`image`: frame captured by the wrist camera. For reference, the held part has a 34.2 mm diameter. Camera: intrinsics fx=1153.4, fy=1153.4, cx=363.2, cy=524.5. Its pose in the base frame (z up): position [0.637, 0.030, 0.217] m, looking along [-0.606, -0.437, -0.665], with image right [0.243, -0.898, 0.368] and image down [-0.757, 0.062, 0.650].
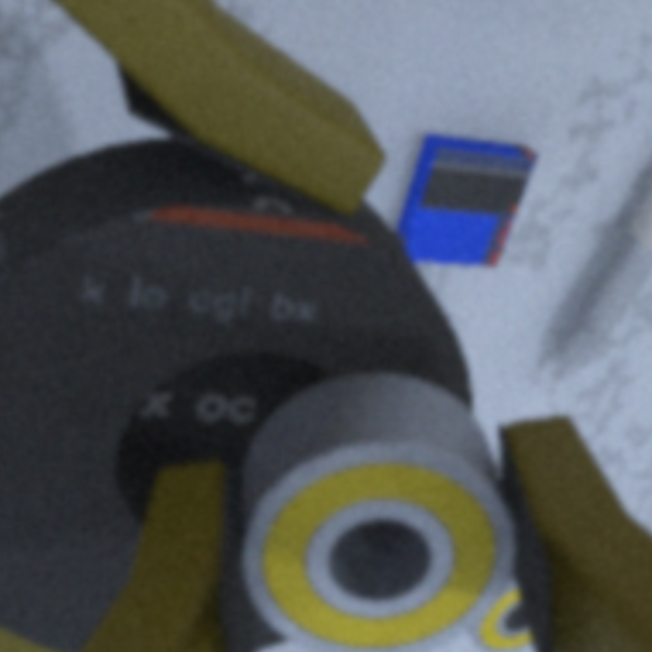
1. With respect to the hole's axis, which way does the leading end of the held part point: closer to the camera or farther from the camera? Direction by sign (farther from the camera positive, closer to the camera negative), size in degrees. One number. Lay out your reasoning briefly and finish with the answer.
Leading end at (369,485)
10 mm back along its center line: (375,528)
If it were straight, that would be at (390,533)
The difference has a component of 8.3 px closer to the camera
At about 5.5 px/mm, that's 8.3 / 5.5 = 1.5 mm
Its rear end leans asin(1.5 / 10) = 9° that way, so its leading end points farther from the camera
Final answer: 9
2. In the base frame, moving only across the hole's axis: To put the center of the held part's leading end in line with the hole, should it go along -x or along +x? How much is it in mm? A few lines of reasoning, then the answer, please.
Move right ≈ -14.9 mm, along [0.48, -0.87, 0.09]
Move farther from the camera ≈ -4.2 mm, along [-0.88, -0.48, 0.06]
x: -14.9 × 0.48 + -4.2 × -0.88 = -3.5 mm
Final answer: -x, 3.5 mm
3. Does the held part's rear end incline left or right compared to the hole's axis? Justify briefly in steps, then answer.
Leading end at (369,485)
10 mm back along its center line: (375,528)
If it were straight, that would be at (390,533)
The difference has a component of 13.0 px left
At about 7.76 px/mm, that's 13.0 / 7.76 = 1.7 mm
Its rear end leans asin(1.7 / 10) = 10° that way, so its leading end points right
Final answer: Left
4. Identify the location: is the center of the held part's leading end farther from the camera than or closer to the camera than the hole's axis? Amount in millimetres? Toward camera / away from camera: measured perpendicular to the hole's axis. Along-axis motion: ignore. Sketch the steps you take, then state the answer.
Leading end at (369,485), hole at (243,459)
Gap along the axis ≈ 9.6 mm
Pushed straight in, it lands at (351,442)
Its miss has a component of 23.2 px farther from the camera
Scale that way ≈ 5.52 px/mm
Offset = 23.2 / 5.52 = 4.2 mm
Final answer: Farther, 4.2 mm
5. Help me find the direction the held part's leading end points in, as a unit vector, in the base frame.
[-0.06, -0.32, -0.94]
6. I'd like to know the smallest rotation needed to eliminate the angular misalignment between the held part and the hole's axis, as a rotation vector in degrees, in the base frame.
[13, -3, 0]
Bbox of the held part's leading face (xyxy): [243, 373, 494, 583]
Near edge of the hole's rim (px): (201,361)
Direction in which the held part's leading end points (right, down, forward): [-0.07, -0.59, 0.81]
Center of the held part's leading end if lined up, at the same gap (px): (257,502)
